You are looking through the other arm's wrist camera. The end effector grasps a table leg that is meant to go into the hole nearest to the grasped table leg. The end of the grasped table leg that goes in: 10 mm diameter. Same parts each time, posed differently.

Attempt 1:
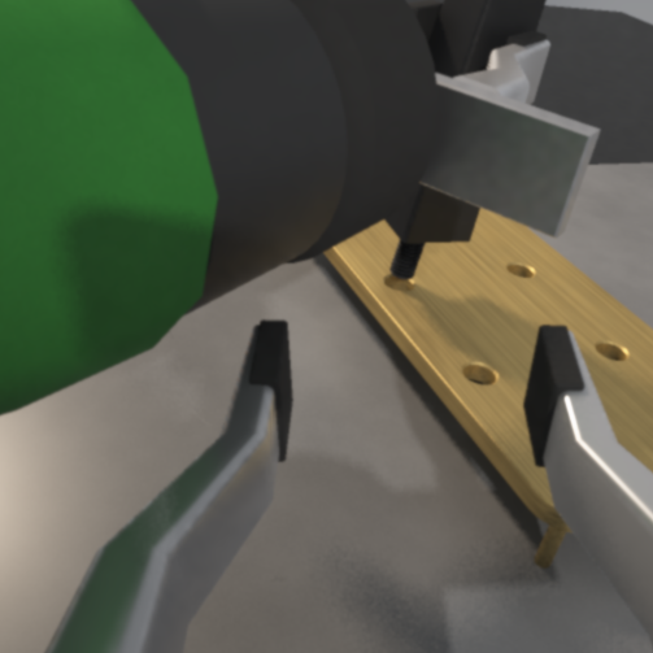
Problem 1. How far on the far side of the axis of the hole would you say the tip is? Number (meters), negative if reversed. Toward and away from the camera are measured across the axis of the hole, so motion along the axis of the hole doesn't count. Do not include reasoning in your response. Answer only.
0.0003

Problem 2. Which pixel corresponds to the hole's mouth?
[399, 282]

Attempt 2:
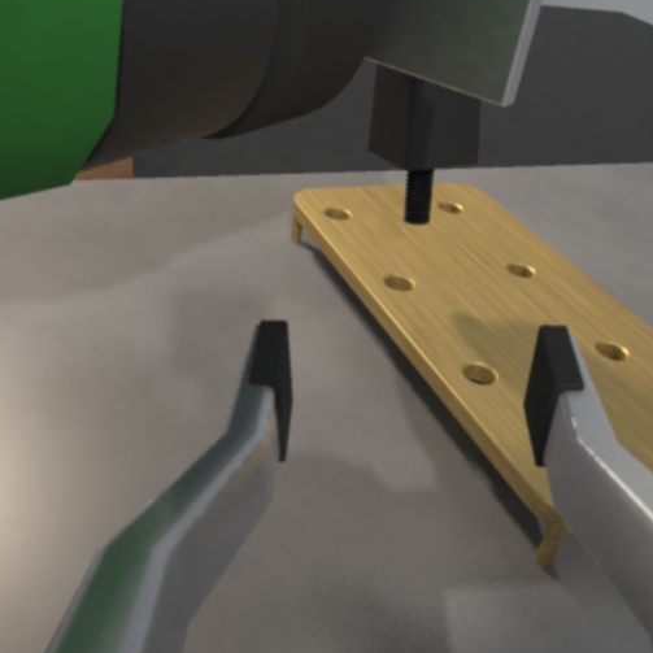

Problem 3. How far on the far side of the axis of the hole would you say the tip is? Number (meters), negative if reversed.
-0.0014

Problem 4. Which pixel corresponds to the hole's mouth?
[399, 282]

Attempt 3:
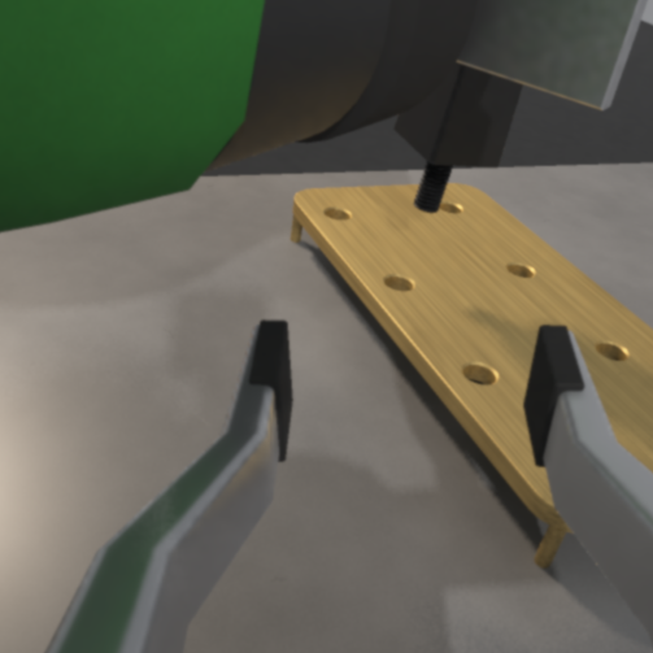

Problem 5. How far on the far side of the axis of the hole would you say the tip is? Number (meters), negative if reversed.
0.0064

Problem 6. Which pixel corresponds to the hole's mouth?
[399, 282]
